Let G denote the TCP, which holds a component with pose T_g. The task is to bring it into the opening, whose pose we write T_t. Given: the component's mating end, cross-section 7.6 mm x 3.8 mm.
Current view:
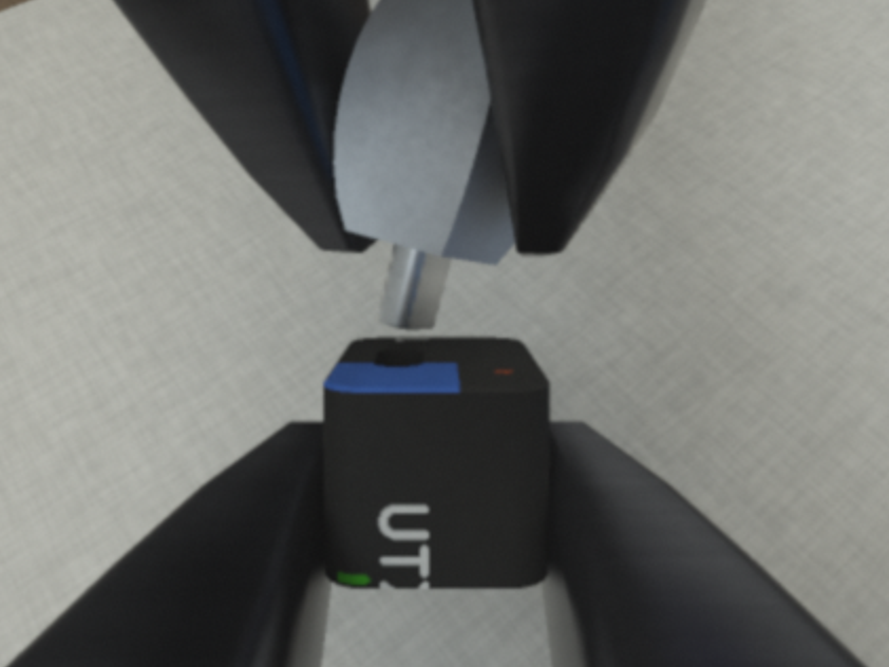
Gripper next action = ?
Tilt the component's rear end 14.3° to the left, pivoting on its tip. Twist it 27.6° anticlockwise, as seen from its rear end. Move the component 1 mm to the left and 6 mm toward the viewer. Then slide it straight in.
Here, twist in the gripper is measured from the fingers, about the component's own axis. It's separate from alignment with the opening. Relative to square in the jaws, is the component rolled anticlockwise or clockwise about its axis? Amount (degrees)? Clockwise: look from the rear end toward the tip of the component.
anticlockwise, 0.9°
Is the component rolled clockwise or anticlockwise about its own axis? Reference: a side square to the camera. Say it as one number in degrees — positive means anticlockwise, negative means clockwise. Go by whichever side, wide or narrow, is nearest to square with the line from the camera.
-27.9
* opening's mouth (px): (399, 357)
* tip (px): (404, 324)
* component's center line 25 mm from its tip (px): (467, 79)
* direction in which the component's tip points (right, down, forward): [-0.25, 0.97, 0.06]
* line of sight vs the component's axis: 82.0°
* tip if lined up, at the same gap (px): (399, 334)
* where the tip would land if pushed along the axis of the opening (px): (405, 346)
